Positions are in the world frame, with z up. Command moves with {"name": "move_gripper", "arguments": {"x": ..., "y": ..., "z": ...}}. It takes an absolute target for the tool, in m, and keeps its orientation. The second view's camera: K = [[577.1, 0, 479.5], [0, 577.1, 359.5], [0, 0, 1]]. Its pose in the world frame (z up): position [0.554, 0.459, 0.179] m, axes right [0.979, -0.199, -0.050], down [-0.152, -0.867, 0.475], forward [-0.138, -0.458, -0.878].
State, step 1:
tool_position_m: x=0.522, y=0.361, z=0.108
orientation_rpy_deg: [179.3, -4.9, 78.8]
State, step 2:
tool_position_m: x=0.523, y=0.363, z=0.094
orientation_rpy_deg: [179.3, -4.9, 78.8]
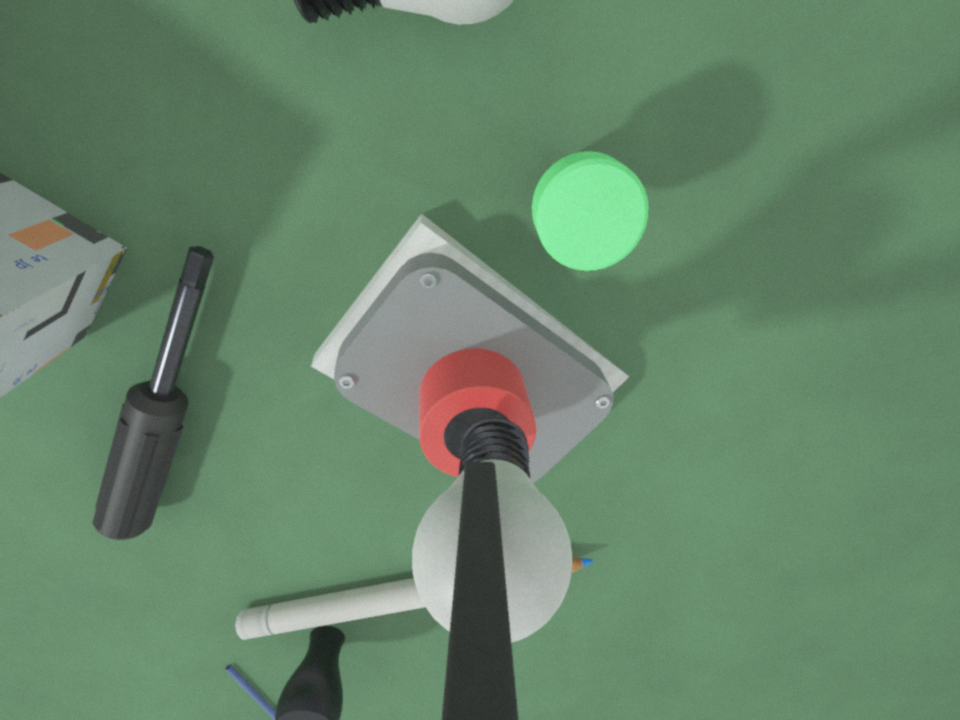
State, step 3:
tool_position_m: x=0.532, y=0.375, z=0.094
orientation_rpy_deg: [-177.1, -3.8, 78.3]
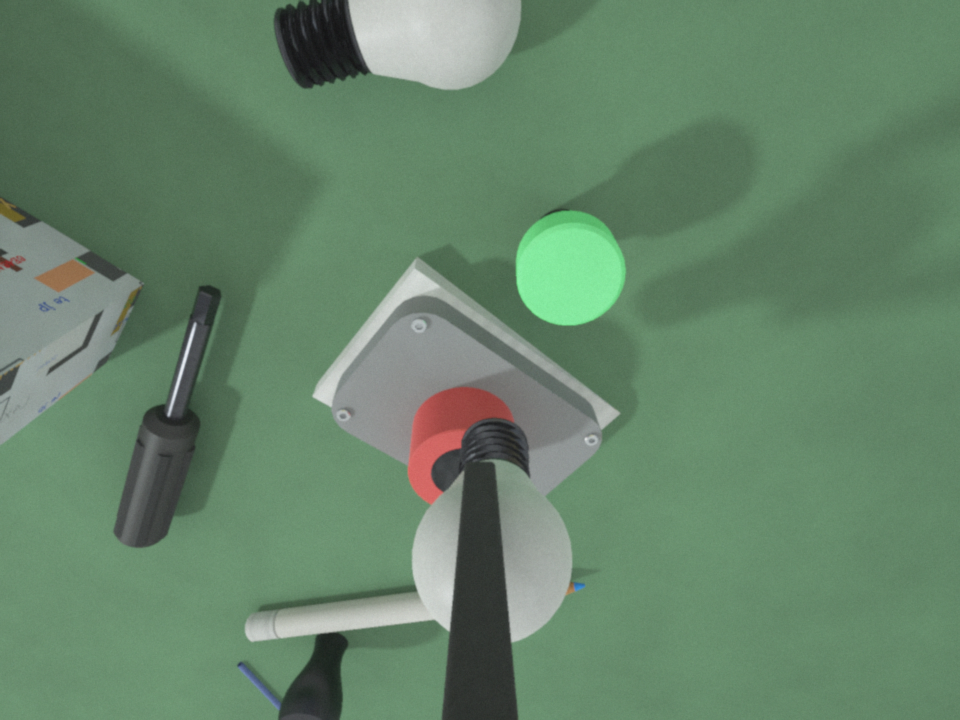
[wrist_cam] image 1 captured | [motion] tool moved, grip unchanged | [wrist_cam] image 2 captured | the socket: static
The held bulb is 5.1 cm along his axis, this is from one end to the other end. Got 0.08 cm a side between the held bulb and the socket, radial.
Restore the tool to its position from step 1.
{"name": "move_gripper", "arguments": {"x": 0.522, "y": 0.361, "z": 0.108}}
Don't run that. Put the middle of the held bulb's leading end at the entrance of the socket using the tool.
{"name": "move_gripper", "arguments": {"x": 0.520, "y": 0.361, "z": 0.086}}
